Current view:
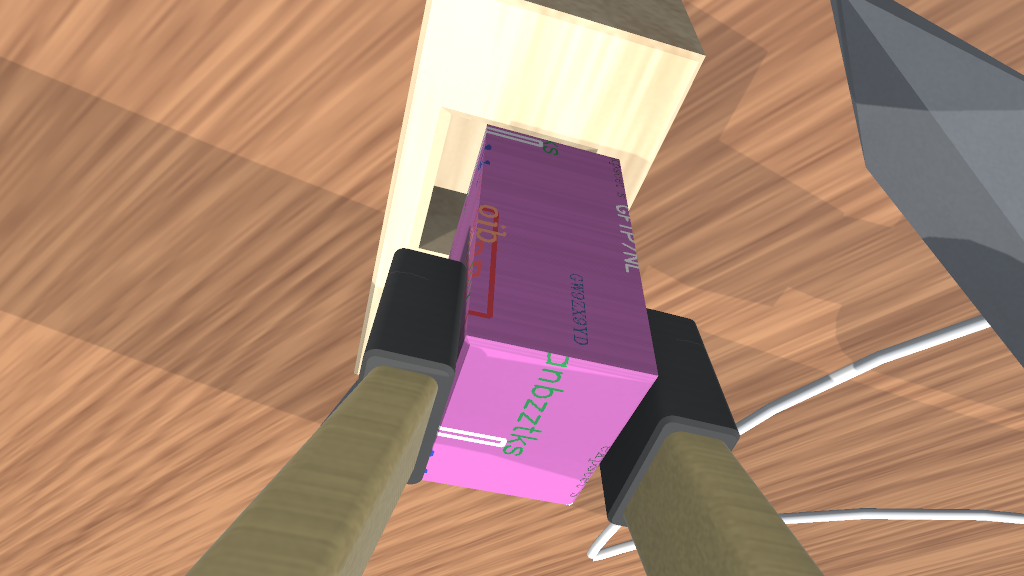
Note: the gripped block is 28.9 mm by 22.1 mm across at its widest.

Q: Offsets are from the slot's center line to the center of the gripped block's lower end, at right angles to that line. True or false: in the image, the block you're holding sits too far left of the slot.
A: False

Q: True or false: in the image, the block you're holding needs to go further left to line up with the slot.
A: True

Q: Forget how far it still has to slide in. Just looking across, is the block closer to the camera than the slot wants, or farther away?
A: closer

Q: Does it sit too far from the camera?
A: No.

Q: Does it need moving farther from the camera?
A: Yes.
